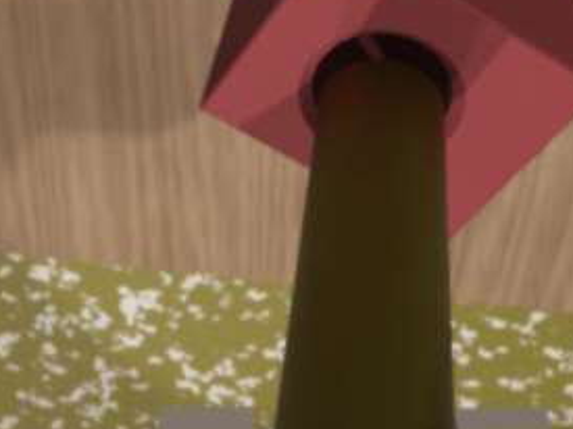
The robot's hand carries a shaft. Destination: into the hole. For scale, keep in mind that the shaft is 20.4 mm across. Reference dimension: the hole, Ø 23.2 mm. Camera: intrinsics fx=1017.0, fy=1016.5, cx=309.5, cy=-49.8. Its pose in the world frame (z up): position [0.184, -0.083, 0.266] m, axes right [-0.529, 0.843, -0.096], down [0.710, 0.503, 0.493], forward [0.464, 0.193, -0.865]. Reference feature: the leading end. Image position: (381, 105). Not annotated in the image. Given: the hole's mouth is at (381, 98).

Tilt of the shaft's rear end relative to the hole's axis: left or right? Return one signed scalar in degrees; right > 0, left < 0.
0.2
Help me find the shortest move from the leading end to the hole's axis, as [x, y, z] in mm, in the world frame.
[-1.0, -0.7, 0.0]
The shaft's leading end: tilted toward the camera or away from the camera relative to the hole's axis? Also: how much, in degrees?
0.0 deg
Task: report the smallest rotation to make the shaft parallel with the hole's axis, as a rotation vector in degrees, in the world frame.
[0, 0, 0]
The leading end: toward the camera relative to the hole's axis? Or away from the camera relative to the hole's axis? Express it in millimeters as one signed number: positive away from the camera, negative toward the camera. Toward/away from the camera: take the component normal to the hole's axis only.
1
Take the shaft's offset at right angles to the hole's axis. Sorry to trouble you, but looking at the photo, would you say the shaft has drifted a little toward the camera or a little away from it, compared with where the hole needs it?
away
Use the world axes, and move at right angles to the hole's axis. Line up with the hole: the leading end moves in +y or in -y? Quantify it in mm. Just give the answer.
1 mm -y
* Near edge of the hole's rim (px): (384, 40)
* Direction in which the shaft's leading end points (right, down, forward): [0.09, -0.49, 0.86]
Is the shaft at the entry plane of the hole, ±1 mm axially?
Yes
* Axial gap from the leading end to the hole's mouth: 0 mm
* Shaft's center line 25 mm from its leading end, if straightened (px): (374, 215)
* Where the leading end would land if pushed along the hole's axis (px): (381, 104)
